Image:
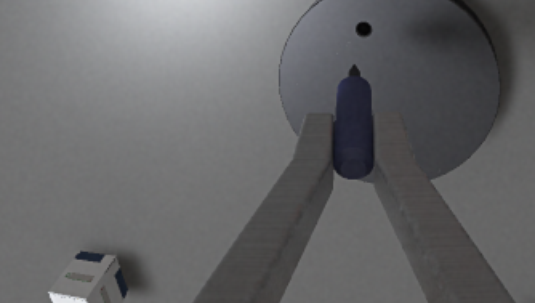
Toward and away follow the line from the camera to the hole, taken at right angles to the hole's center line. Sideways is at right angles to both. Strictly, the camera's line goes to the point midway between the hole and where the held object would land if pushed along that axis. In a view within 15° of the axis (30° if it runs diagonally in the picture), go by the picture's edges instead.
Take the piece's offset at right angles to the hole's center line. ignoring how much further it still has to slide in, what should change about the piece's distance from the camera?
make it closer

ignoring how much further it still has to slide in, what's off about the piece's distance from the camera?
it's too far

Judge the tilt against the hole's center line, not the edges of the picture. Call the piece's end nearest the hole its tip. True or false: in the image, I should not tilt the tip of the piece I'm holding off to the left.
True

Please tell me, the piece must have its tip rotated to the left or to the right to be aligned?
To the right.

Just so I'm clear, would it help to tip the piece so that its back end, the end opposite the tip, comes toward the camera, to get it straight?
Yes

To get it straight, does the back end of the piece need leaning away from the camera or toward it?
Toward the camera

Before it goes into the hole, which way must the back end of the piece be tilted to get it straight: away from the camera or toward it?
The back end must be tilted 3° toward the camera.

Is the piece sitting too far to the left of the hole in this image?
No

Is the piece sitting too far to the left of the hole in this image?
No
